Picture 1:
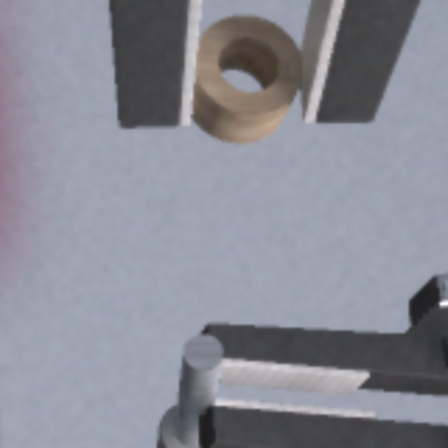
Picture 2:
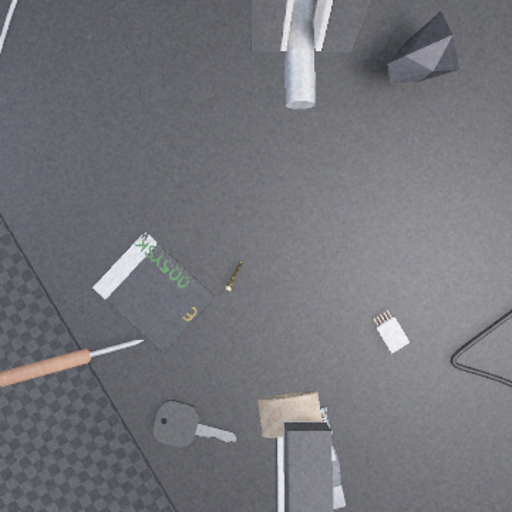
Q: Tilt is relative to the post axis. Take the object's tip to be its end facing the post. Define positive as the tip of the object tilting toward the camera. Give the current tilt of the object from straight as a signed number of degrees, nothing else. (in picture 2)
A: -6.0
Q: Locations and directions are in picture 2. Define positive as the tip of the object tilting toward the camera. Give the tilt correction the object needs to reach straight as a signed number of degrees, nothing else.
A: 6.0
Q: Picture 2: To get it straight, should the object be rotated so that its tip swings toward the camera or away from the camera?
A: Toward the camera
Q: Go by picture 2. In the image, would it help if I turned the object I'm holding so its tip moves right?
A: Yes
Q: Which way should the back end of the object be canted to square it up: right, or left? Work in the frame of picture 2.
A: It should be canted left.
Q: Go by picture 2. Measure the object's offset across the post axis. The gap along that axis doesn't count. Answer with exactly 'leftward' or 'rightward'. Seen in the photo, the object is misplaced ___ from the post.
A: leftward
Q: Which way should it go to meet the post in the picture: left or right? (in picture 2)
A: Right
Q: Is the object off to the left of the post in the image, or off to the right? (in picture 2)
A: It's off to the left.
